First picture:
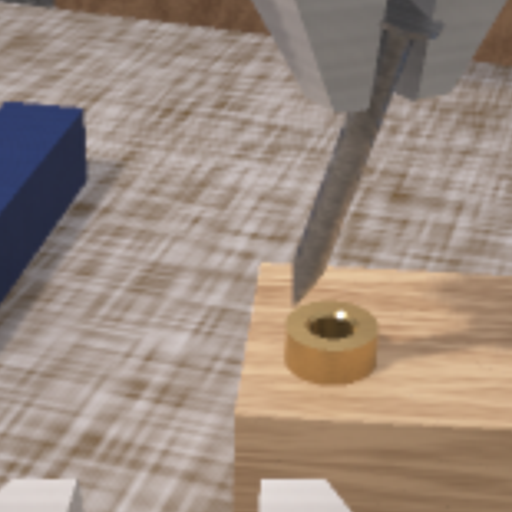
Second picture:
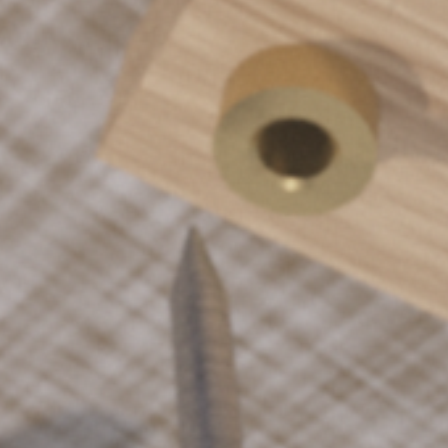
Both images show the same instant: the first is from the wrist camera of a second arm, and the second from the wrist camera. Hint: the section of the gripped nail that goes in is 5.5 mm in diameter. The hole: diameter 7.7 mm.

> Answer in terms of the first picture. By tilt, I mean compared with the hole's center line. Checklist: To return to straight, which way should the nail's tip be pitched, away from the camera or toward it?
The tip should be pitched 6° toward the camera.

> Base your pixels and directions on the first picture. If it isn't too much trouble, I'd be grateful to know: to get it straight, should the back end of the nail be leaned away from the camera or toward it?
Away

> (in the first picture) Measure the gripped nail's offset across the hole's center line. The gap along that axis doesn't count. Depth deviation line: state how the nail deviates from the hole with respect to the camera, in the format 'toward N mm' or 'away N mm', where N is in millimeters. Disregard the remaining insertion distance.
toward 7.1 mm

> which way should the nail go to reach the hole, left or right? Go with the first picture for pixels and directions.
right

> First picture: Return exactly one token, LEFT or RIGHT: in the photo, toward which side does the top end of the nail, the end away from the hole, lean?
RIGHT

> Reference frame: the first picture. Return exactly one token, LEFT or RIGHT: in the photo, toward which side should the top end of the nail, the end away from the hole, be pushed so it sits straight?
LEFT
